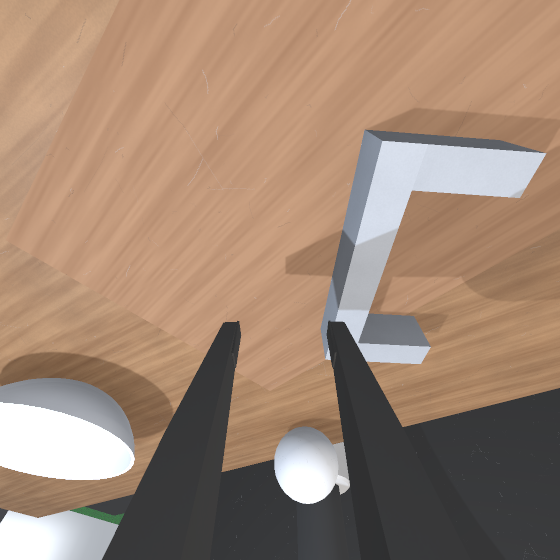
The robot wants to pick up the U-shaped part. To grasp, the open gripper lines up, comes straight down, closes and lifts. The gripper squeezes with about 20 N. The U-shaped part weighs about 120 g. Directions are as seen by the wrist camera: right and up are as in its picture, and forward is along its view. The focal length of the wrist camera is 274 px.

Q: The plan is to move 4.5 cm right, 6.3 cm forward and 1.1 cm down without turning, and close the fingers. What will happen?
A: A finger hits the U-shaped part on the way in.

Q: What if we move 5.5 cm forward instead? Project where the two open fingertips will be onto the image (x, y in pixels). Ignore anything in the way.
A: (251, 314) and (314, 314)

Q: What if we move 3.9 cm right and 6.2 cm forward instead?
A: (303, 313) and (365, 313)

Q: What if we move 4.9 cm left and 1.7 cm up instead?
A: (147, 296) and (234, 295)

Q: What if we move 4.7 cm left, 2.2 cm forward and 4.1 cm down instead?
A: (169, 388) and (244, 388)

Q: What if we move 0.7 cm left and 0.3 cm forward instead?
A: (228, 327) and (313, 326)

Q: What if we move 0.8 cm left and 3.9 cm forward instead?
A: (237, 317) and (305, 317)

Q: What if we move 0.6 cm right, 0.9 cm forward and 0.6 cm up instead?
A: (253, 314) and (334, 313)
